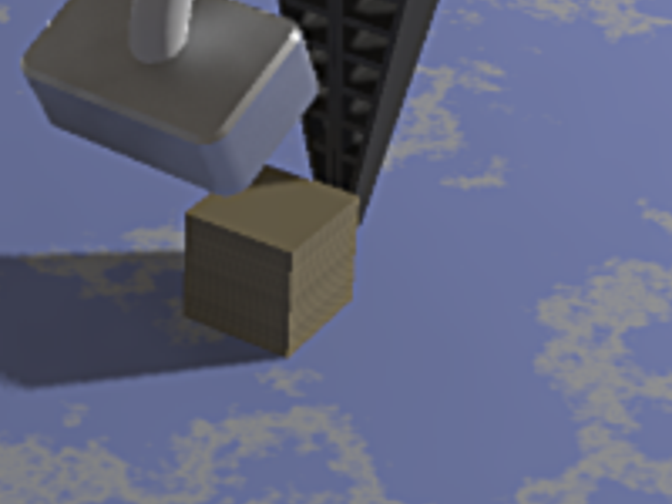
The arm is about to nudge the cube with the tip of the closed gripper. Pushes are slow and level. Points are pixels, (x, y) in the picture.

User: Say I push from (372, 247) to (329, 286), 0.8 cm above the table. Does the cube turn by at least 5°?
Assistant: Yes.
